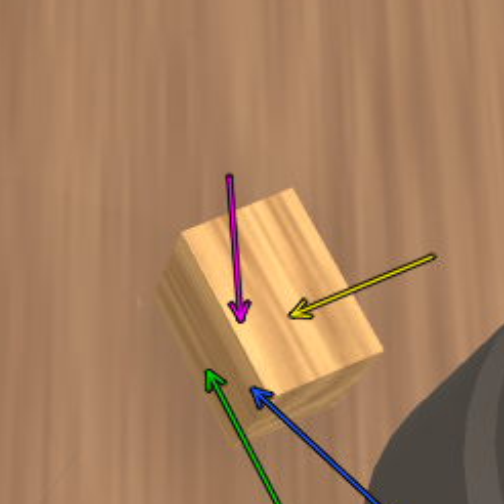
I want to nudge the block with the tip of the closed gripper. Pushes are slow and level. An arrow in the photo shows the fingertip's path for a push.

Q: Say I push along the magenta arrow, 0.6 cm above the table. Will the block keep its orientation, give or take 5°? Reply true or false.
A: true
